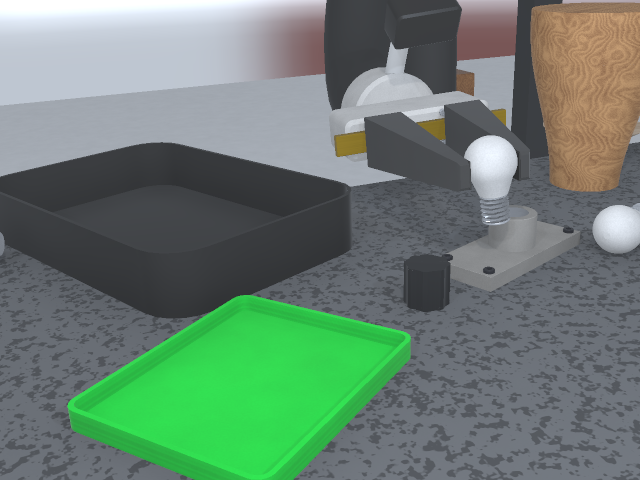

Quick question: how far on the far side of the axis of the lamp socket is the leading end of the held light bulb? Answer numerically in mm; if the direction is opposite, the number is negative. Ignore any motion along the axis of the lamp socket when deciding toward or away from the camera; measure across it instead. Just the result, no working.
-22

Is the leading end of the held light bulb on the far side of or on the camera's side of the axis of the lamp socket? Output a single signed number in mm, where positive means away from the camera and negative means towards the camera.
-22

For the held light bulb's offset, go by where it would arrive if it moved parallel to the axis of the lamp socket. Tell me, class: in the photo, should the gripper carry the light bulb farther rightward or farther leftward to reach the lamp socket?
It should carry it farther rightward.

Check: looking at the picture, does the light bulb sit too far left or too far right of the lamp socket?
Too far left

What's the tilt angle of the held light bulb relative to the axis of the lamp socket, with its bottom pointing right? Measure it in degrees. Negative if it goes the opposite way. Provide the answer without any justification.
8

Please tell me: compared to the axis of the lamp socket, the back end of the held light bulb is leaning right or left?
left

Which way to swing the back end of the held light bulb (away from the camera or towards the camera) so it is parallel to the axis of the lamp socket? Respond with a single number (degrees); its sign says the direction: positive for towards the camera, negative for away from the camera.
-3

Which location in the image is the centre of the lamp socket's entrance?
[513, 212]

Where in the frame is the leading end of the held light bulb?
[496, 220]

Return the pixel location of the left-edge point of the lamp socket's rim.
[497, 211]

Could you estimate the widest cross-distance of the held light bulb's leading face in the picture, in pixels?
27 px

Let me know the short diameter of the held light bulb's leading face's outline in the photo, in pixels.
10 px

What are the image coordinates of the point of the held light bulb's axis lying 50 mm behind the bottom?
[487, 138]

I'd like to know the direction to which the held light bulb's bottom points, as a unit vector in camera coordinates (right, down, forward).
[0.18, 0.91, 0.37]

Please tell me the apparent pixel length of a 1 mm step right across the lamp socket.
1.7

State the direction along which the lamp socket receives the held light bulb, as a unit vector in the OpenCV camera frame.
[0.03, 0.93, 0.36]

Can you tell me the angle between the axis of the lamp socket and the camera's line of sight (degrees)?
71°

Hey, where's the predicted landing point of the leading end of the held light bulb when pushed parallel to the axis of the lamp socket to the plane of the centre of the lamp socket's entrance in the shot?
[496, 223]

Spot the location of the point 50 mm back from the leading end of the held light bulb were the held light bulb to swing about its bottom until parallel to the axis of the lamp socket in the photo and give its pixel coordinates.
[500, 136]
